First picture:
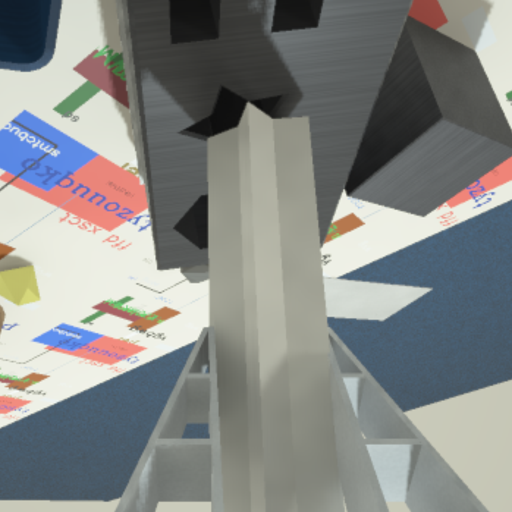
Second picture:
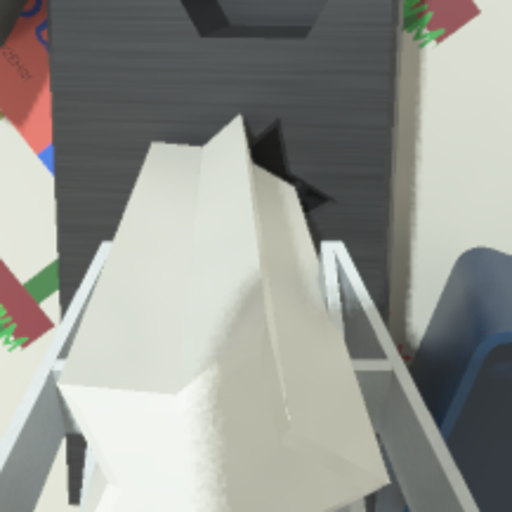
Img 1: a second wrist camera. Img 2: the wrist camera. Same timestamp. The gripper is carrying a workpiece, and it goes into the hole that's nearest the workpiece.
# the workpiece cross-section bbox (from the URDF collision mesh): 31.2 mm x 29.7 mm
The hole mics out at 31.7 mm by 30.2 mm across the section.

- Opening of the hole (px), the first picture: (236, 125)
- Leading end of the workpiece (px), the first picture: (260, 135)
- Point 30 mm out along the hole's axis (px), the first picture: (255, 206)
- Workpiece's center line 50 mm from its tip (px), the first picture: (267, 278)
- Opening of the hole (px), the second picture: (251, 199)
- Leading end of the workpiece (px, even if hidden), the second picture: (216, 186)
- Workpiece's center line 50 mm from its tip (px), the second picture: (214, 251)
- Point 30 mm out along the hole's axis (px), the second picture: (230, 235)
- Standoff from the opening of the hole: 2.3 mm
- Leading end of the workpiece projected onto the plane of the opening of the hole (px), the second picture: (218, 183)
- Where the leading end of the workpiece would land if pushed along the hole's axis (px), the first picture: (258, 129)
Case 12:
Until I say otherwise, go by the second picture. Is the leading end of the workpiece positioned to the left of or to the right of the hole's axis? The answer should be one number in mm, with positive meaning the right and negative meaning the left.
-7.2
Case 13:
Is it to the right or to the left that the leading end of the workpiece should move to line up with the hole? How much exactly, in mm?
Right, 7.2 mm
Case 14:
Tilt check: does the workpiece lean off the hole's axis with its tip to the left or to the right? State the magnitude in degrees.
Left, 9.0 degrees
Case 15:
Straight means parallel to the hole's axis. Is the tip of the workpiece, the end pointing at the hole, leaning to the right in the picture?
No
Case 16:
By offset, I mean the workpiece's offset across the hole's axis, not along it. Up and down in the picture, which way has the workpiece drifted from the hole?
Up
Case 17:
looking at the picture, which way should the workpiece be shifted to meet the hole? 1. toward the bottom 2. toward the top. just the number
1
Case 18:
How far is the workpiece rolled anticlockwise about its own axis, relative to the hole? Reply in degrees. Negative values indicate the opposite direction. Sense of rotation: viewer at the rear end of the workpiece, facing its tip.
0.1
